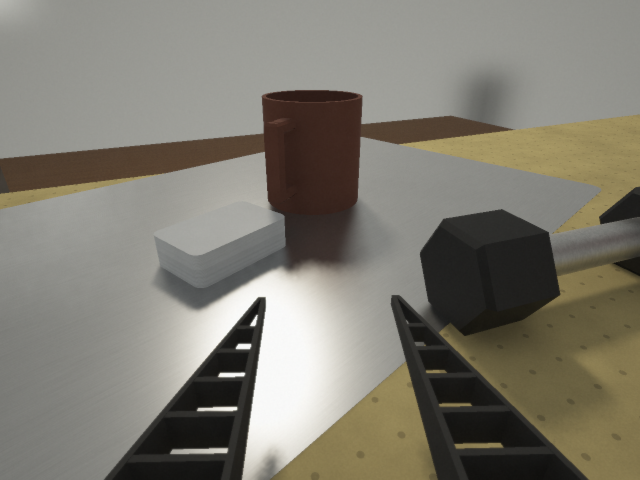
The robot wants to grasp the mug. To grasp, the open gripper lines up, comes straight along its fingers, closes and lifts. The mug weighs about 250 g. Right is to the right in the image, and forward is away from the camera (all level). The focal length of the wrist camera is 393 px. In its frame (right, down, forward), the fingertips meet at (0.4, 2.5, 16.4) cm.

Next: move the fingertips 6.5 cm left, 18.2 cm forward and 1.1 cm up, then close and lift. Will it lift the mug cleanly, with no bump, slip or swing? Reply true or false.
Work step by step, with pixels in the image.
Open fingertips: (213, 157) and (277, 157)
Their height above the table: 5.0 cm
Way in: a finger hits the mug at (279, 168).
Answer: false
